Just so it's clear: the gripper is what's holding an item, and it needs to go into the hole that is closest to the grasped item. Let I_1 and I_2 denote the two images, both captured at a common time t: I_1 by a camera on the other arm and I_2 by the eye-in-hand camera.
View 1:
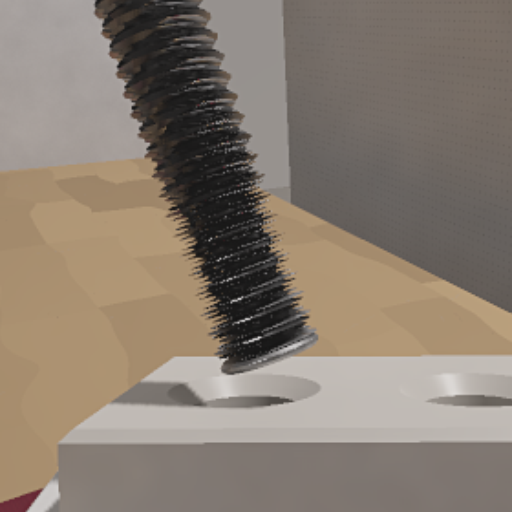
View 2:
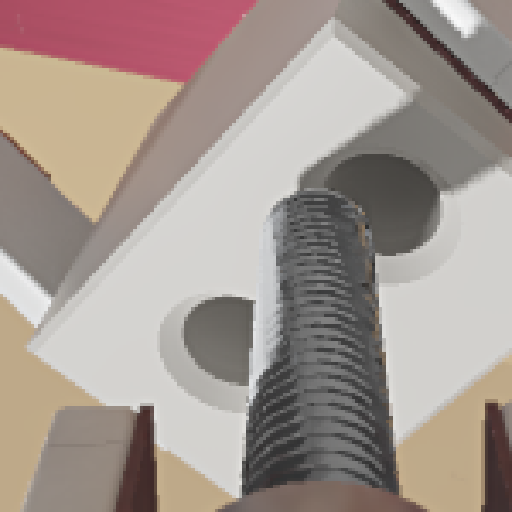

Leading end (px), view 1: (271, 357)
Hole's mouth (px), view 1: (245, 389)
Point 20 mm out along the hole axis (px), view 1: (241, 187)
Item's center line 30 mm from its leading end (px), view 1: (165, 50)
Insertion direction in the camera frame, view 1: [0.00, 1.00, 0.08]
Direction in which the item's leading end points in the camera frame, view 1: [0.31, 0.95, 0.08]
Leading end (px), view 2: (316, 237)
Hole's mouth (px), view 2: (378, 217)
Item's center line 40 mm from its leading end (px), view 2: (319, 467)
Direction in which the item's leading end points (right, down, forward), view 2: [0.00, -0.27, 0.96]
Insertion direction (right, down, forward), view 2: [0.20, -0.49, 0.85]
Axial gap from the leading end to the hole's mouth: 4 mm
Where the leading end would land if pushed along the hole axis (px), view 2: (324, 213)
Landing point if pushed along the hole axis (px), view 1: (272, 397)
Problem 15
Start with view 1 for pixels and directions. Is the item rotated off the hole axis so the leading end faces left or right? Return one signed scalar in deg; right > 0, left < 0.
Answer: 17.9
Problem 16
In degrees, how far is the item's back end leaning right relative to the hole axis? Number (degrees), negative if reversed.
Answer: -17.9
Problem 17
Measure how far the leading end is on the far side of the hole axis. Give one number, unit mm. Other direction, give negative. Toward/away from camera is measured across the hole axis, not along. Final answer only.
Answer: -4
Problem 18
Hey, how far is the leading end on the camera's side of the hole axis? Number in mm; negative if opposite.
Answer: 4
